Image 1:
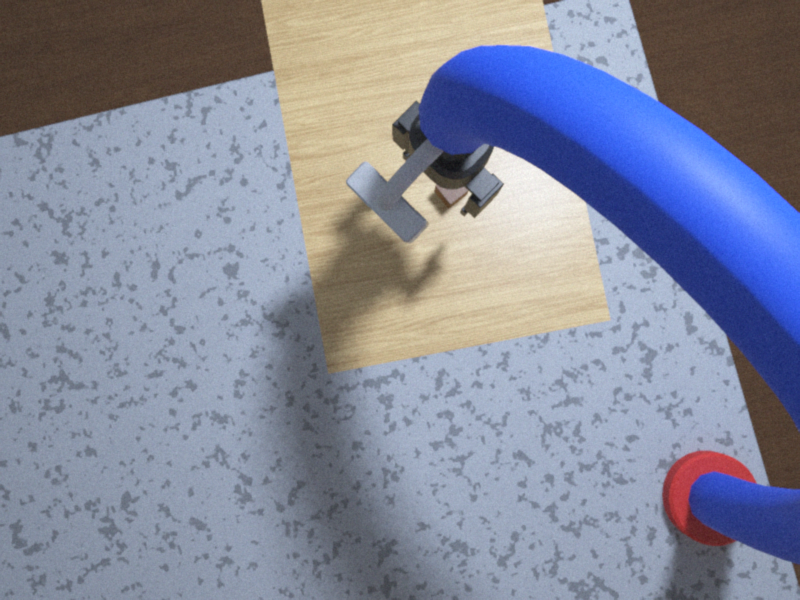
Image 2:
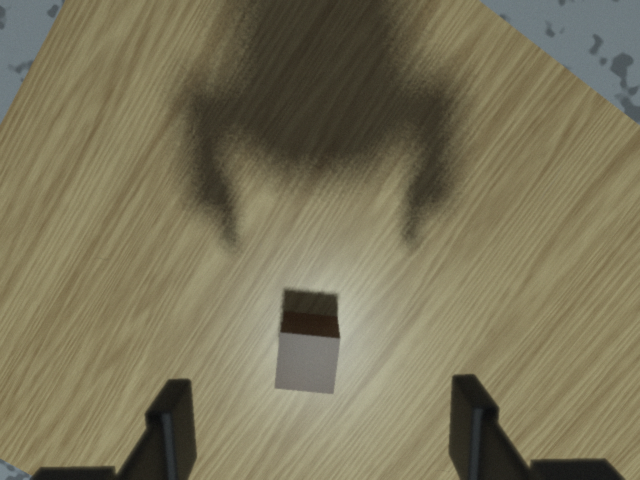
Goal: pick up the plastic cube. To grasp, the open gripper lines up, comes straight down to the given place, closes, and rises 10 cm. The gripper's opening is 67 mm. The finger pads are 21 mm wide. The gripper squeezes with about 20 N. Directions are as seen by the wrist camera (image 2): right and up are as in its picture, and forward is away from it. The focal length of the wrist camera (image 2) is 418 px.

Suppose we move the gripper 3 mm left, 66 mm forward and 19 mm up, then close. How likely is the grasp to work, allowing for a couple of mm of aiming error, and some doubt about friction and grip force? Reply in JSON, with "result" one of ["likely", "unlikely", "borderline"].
{"result": "borderline"}
